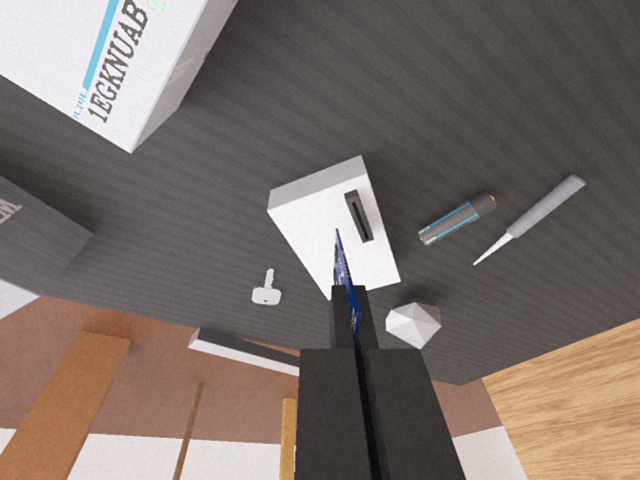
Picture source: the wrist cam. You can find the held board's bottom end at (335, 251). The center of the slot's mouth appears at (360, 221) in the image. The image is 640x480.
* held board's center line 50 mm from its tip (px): (347, 313)
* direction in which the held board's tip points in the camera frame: [-0.05, -0.47, 0.88]
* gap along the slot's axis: 15.1 mm
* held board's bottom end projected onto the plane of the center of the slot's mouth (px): (333, 234)
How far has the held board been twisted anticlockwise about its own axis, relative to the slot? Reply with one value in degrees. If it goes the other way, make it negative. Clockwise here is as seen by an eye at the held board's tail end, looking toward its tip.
-24
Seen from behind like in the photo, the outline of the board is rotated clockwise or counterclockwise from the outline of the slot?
clockwise
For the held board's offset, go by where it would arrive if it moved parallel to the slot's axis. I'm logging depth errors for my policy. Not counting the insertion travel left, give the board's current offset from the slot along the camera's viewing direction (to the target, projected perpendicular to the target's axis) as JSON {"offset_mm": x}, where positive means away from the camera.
{"offset_mm": 5.6}
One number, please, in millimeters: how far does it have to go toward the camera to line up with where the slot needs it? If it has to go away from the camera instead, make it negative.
+5.6 mm
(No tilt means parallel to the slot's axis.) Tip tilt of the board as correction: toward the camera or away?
As correction, the tip should be tilted 16° toward the camera.
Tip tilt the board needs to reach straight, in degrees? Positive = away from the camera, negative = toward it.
-16°
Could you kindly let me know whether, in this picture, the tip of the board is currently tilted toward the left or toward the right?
The tip is tilted toward the left.
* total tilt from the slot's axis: 16°
